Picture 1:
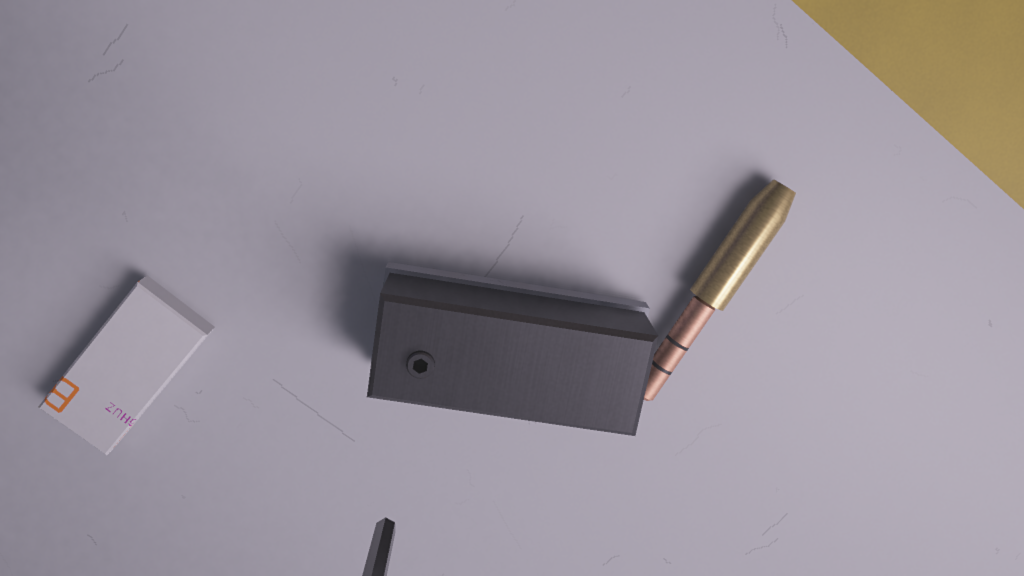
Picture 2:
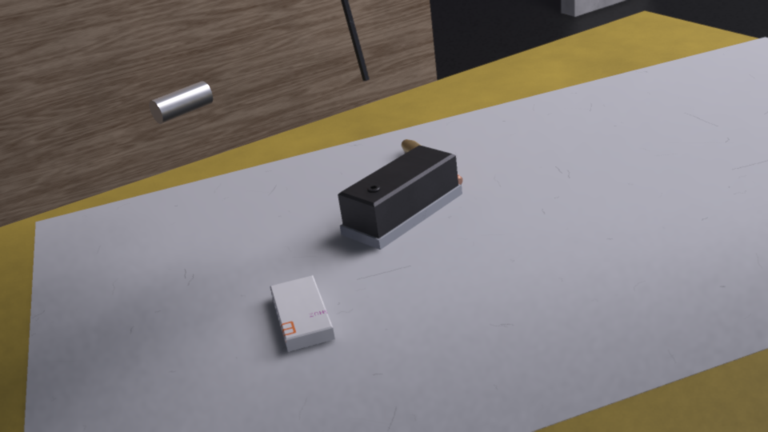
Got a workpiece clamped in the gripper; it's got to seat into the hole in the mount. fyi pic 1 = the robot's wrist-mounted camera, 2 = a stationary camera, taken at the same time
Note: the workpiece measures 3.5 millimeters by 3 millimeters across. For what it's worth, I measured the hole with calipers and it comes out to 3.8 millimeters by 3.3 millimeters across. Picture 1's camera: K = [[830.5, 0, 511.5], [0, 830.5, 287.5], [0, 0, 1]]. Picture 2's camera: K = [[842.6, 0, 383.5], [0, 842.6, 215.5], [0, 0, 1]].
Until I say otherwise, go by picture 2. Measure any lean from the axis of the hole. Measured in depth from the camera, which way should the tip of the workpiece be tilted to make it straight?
Away from the camera

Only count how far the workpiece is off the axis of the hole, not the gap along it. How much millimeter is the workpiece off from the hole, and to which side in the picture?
4 mm to the right

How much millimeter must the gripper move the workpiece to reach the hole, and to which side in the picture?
4 mm to the left

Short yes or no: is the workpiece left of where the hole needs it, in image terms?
No

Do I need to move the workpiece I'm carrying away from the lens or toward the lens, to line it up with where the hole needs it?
I need to move it away from the lens.

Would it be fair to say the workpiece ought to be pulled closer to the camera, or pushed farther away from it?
pushed

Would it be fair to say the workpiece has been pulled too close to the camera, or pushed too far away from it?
pulled

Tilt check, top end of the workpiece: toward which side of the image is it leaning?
Left

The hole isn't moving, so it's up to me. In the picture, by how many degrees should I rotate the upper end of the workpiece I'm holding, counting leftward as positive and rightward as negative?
-7°

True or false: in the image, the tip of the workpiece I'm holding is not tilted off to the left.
True
